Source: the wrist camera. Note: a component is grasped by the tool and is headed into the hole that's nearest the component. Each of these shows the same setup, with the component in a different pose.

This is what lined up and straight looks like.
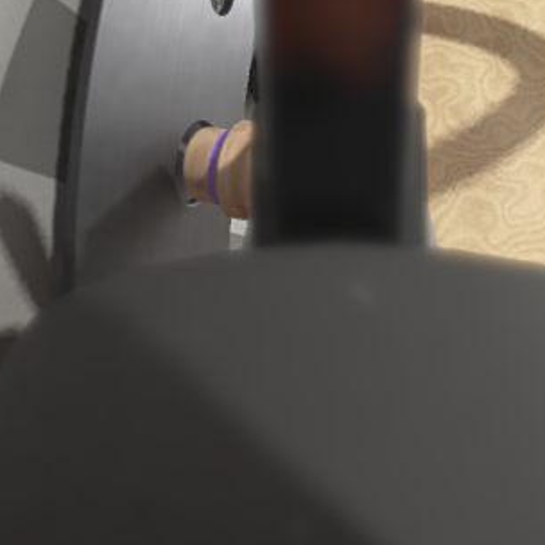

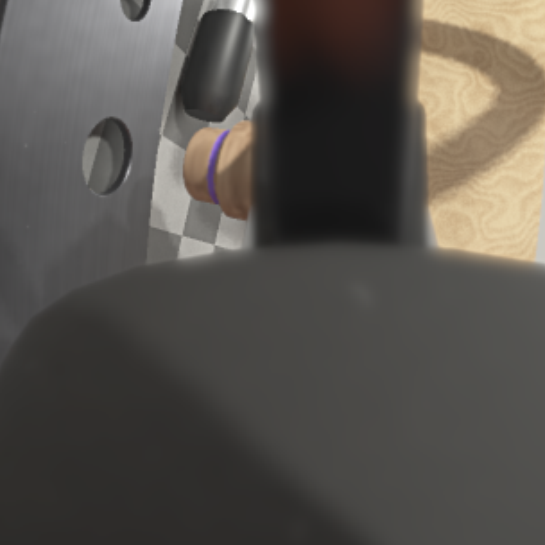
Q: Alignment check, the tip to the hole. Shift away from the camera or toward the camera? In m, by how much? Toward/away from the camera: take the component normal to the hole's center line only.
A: toward, 0.0022 m
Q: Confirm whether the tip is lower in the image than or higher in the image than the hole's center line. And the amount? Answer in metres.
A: higher, 0.0022 m
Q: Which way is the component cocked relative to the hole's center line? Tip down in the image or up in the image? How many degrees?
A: 0°
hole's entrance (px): [109, 157]

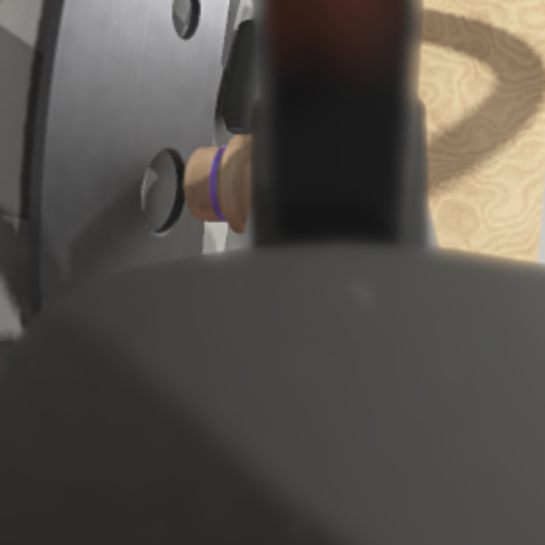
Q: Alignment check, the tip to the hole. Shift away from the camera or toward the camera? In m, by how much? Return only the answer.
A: toward, 0.0043 m
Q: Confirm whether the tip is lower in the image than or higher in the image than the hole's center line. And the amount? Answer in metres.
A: higher, 0.0031 m
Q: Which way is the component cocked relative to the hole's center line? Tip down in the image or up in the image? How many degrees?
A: down, 7°
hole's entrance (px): [165, 192]

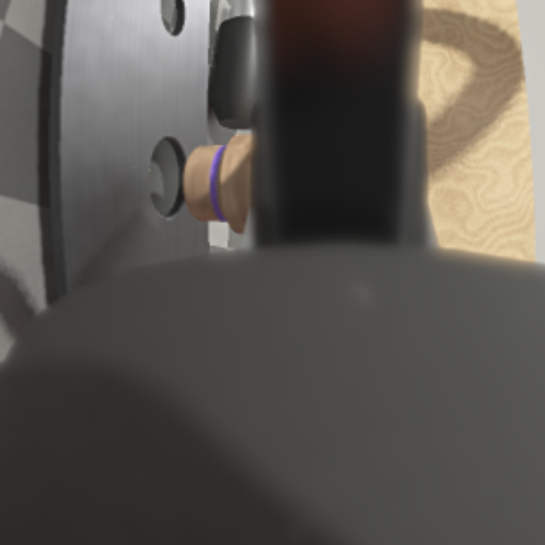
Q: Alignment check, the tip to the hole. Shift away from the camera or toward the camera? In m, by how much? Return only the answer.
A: away, 0.0042 m
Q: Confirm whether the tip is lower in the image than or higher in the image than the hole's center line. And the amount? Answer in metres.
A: lower, 0.0013 m
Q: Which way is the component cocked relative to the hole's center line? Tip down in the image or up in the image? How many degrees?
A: 0°
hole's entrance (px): [170, 177]
